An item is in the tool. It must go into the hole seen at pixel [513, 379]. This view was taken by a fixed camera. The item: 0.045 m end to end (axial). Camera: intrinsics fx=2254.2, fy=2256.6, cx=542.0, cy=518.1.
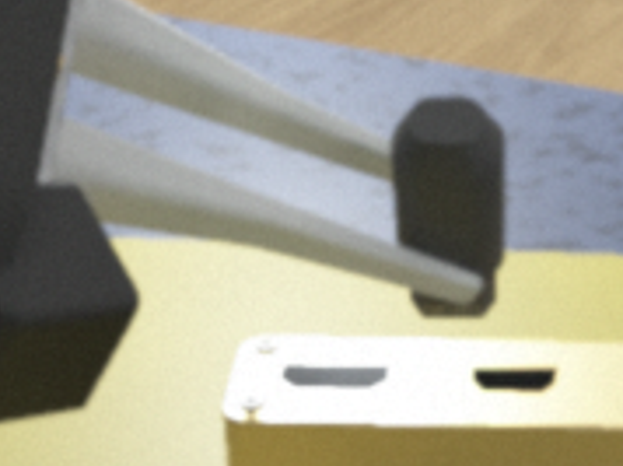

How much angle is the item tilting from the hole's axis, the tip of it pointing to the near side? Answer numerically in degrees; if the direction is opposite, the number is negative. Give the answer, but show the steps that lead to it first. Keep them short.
If it were straight, the item would be seen about 64° from end-on
It's seen about 41° from end-on
Its upper end leans 64 - 41 = 23° to the near side, so its tip points to the far side
=> -23

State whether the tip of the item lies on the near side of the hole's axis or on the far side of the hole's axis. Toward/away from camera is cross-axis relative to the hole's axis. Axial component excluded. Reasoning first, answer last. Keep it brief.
Tip at (453, 297), hole at (513, 379)
Gap along the axis ≈ 19.8 mm
Pushed straight in, it lands at (454, 392)
Its miss has a component of 12.6 px to the near side
Scale that way ≈ 2.5 px/mm
Offset = 12.6 / 2.5 = 5.0 mm
=> Near side

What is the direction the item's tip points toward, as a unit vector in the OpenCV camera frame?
[-0.01, 0.57, 0.82]

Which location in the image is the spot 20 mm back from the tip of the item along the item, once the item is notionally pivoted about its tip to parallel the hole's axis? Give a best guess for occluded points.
(452, 195)
